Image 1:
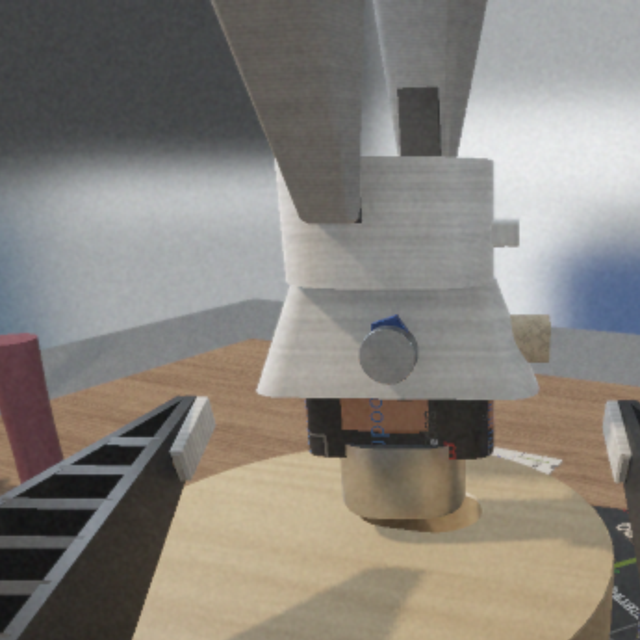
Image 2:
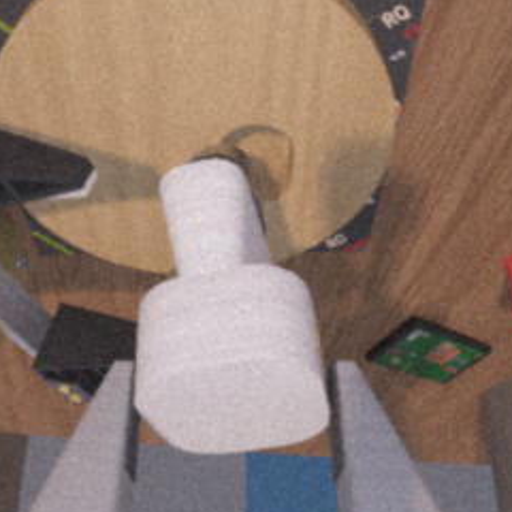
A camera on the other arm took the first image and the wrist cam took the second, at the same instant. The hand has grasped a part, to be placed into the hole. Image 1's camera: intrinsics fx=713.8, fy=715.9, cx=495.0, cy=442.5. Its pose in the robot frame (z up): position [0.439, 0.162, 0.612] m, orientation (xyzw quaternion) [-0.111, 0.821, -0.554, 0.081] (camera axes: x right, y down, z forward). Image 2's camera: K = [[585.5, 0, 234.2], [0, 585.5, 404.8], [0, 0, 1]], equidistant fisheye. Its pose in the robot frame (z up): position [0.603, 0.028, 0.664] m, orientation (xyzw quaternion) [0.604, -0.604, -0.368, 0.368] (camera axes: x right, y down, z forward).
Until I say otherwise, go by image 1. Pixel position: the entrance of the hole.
(420, 507)
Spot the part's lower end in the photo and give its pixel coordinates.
(404, 501)
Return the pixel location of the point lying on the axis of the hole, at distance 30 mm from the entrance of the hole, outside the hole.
(413, 385)
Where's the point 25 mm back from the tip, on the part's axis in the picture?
(400, 392)
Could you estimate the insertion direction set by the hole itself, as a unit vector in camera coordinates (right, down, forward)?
[0.01, 0.93, 0.37]
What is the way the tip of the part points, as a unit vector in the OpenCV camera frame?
[0.00, 0.94, 0.33]
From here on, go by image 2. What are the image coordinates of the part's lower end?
(224, 180)
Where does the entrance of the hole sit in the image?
(255, 168)
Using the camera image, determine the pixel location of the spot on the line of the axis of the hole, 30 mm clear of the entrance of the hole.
(258, 245)
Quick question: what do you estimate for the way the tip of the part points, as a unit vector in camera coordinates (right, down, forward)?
[-0.04, -0.89, 0.46]
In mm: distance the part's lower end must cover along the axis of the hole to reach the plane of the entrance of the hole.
5.6 mm
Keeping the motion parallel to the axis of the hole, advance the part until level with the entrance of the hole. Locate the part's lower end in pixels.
(224, 167)
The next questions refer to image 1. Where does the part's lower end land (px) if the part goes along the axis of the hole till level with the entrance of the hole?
(406, 524)
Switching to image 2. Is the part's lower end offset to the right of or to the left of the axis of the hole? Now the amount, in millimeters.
8.5 mm left
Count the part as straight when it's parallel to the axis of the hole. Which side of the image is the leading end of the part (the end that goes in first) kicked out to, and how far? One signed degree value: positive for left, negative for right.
3°
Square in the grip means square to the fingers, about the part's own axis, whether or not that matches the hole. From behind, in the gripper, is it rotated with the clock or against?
against
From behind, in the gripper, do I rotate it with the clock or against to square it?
with
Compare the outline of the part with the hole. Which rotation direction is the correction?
Clockwise
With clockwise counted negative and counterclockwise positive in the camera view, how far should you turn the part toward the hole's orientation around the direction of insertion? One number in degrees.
-14°
